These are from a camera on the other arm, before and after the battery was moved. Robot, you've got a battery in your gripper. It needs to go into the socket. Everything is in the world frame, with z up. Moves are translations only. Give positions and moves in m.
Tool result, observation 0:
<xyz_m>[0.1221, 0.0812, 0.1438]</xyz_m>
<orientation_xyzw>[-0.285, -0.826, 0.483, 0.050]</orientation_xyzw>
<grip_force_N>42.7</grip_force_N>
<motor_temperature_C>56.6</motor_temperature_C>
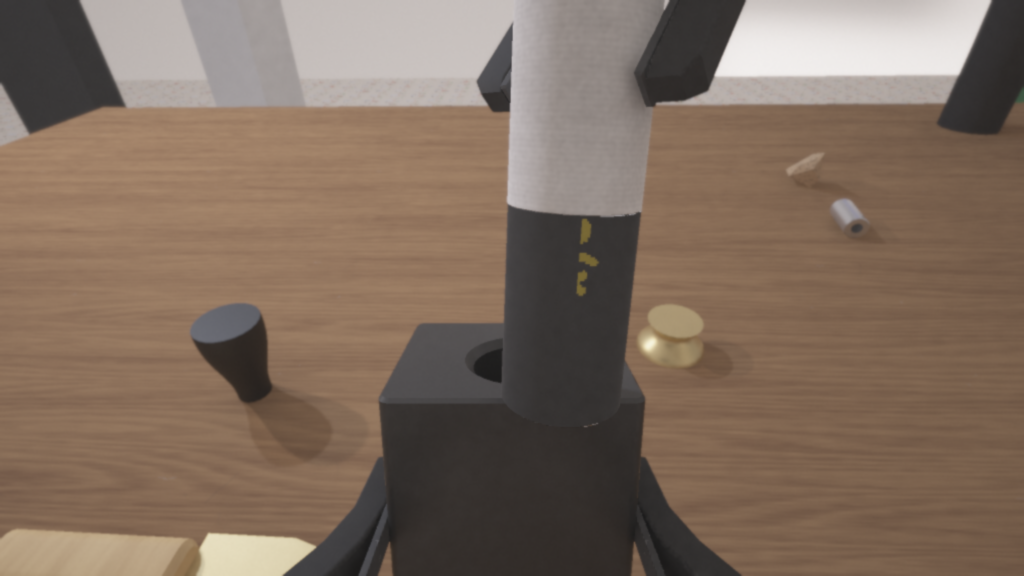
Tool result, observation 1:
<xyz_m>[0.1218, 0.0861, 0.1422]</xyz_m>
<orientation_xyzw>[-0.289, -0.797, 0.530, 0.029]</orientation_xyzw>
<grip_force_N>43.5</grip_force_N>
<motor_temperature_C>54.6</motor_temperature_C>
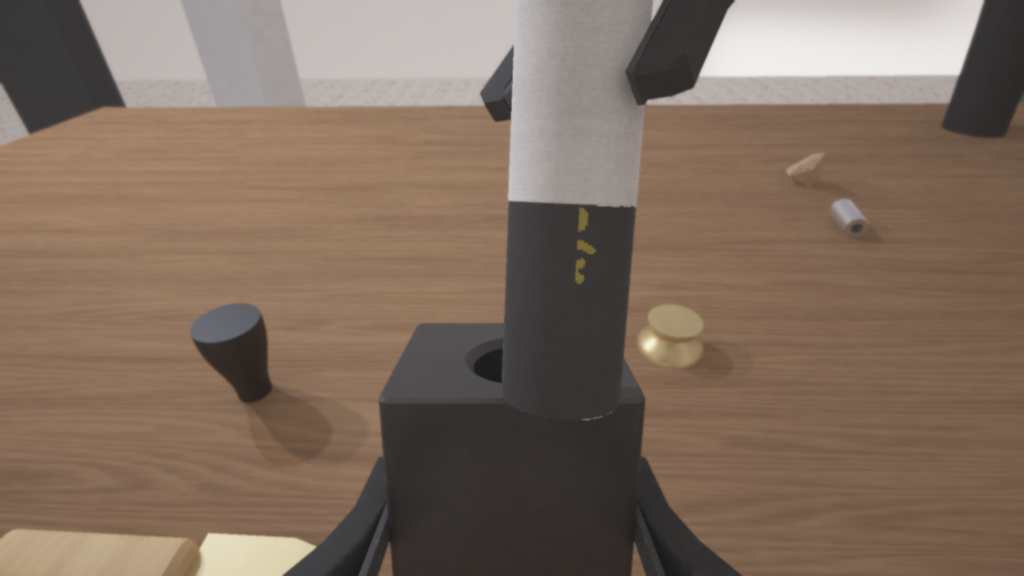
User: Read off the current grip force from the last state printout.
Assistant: 43.5 N
